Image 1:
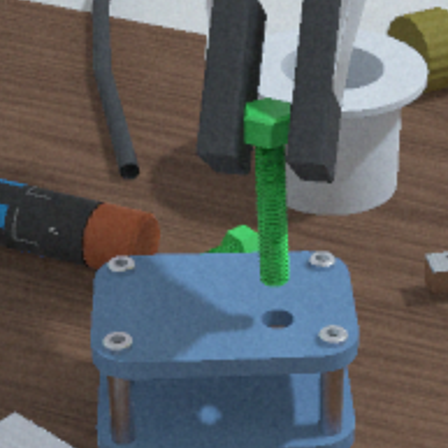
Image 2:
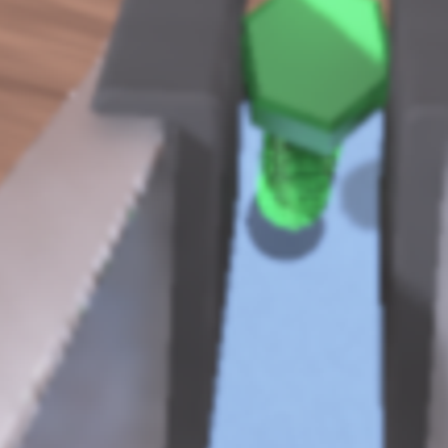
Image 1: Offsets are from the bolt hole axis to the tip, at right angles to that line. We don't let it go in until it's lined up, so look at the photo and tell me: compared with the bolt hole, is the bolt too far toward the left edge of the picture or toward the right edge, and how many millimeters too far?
Toward the left edge, 1 mm

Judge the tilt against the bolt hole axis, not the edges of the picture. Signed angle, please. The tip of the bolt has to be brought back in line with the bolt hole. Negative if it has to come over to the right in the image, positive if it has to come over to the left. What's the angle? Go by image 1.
2.1°
